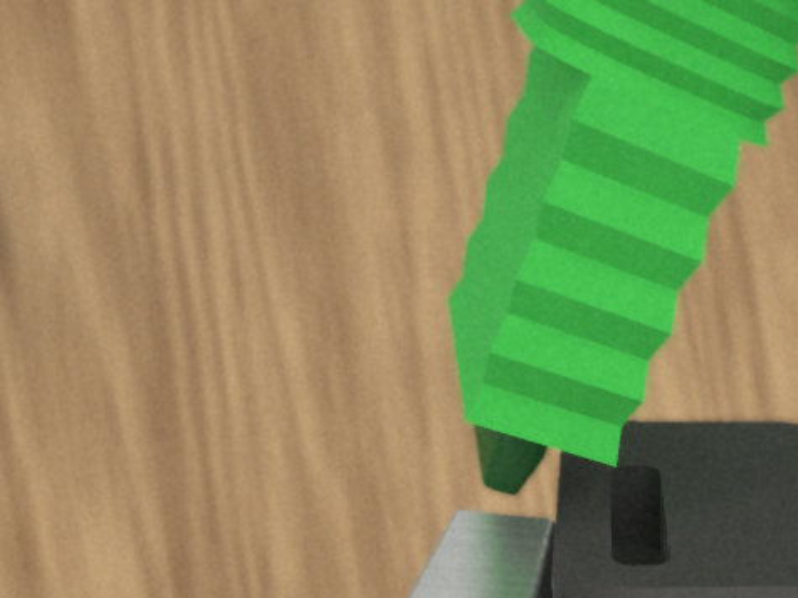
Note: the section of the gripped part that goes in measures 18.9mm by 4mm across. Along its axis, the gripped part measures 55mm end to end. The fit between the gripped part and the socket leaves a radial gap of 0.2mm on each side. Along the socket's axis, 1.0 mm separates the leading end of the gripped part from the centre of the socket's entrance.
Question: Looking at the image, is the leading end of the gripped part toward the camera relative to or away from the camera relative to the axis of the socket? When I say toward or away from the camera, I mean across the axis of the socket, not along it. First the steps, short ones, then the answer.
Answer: Tip at (494, 455), socket at (637, 511)
Gap along the axis ≈ 1.0 mm
Pushed straight in, it lands at (495, 466)
Its miss has a component of 47.7 px away from the camera
Scale that way ≈ 4.76 px/mm
Offset = 47.7 / 4.76 = 10.0 mm
Answer: away

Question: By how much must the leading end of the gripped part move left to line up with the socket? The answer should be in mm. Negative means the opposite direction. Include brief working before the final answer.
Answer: Tip at (494, 455), socket at (637, 511)
Gap along the axis ≈ 1.0 mm
Pushed straight in, it lands at (495, 466)
Its miss has a component of 141.2 px left
Scale that way ≈ 11.91 px/mm
Offset = 141.2 / 11.91 = 11.9 mm
Answer: -11.9

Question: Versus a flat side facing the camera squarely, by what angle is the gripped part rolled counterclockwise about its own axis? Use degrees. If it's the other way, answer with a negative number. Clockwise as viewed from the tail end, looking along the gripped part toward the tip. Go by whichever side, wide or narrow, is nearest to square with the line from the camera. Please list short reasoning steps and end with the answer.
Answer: Across its tip, its midline runs from (477, 450) to (511, 460)
Square to the camera, that would run from (477, 448) to (511, 461)
So it's rolled about 12° counterclockwise
Answer: 12

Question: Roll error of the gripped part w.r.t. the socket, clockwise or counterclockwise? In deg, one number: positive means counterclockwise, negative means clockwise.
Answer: 9

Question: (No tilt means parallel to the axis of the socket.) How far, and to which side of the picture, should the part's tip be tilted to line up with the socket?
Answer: 22° to the right

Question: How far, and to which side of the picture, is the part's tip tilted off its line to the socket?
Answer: 22° to the left
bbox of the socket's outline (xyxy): [609, 465, 669, 565]
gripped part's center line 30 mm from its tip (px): (620, 115)
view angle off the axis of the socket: 65°
